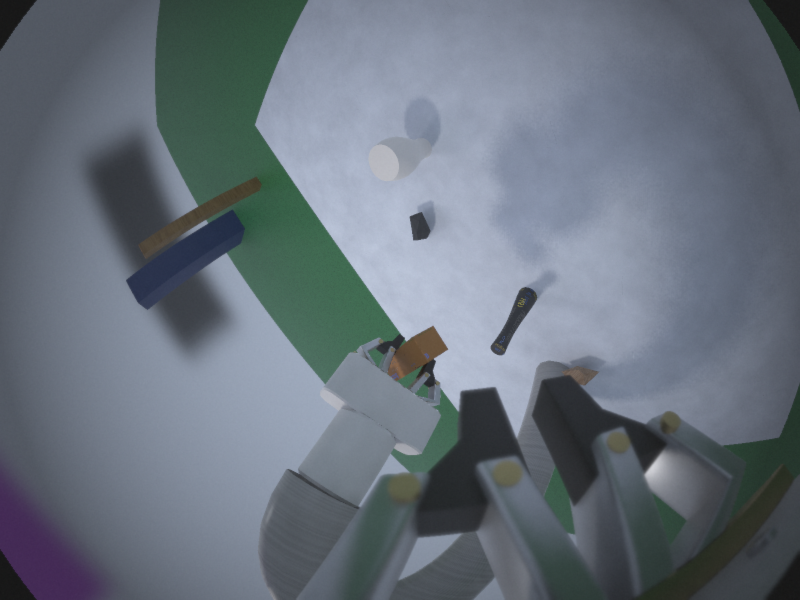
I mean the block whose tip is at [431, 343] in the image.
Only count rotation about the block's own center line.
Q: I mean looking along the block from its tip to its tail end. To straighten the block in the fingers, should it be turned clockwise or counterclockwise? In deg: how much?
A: Counterclockwise, 25.0°
